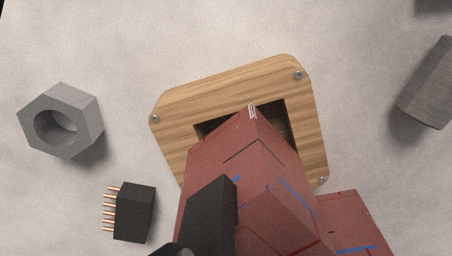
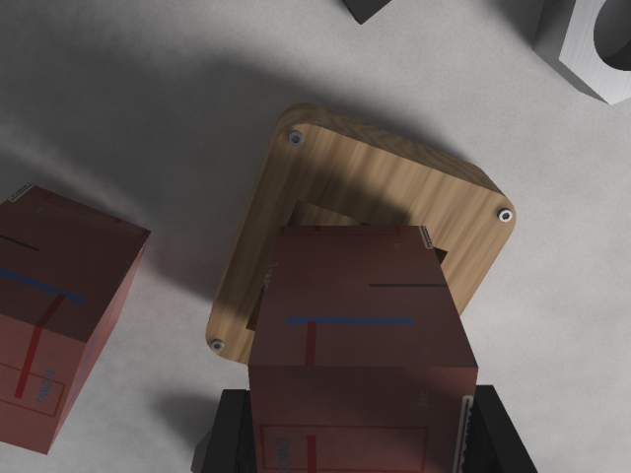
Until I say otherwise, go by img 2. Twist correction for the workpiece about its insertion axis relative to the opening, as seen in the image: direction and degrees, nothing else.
clockwise 22°
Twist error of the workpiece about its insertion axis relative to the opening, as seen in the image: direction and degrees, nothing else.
counterclockwise 22°
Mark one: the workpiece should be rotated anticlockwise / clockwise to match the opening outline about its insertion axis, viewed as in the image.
clockwise
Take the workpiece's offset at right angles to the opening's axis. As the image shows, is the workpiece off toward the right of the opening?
Yes
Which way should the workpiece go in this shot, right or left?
It should go left.
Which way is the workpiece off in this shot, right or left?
It's off to the right.
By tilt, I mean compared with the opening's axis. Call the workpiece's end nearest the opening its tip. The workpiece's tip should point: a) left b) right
a
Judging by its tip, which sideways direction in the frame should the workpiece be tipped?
Left
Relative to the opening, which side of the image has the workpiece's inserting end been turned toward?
Right
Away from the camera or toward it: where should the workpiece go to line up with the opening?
Away from it
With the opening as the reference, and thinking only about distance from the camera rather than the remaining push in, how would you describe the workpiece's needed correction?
Further from the camera
